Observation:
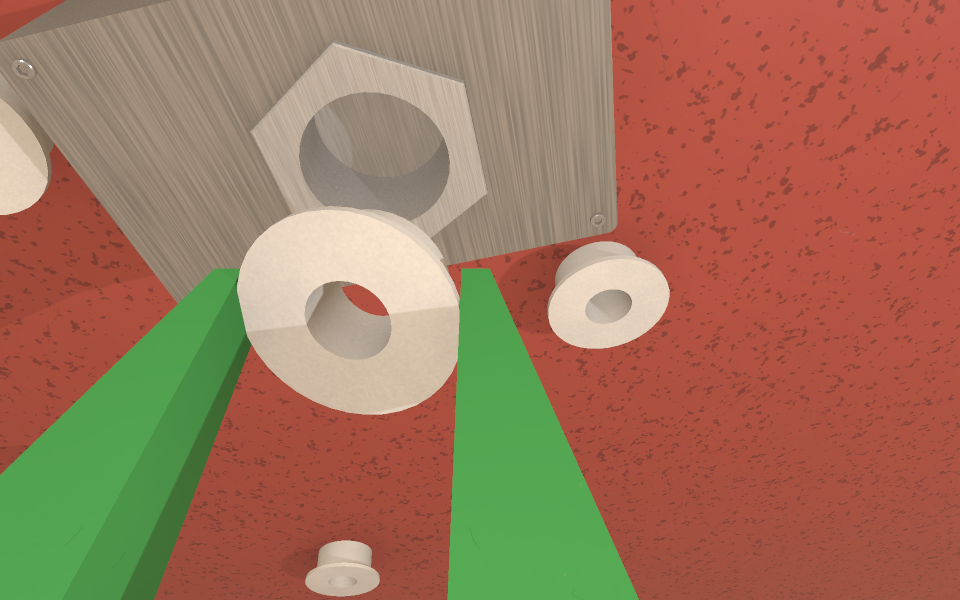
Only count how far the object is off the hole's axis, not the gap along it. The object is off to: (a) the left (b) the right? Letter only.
b

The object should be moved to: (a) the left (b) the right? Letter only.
a

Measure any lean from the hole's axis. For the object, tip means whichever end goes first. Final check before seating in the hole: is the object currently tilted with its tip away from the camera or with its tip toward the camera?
It is tilted with its tip 12° away from the camera.

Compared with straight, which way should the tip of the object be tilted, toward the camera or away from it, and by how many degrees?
Toward the camera, 12°

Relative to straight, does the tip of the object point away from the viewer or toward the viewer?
away

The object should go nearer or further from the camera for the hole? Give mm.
Nearer, 10.8 mm.

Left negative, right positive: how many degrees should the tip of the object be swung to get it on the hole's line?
-16°

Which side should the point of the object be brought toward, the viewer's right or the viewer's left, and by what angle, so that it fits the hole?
The viewer's left, 16°

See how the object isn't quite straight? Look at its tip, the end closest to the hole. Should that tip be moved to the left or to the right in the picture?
Left
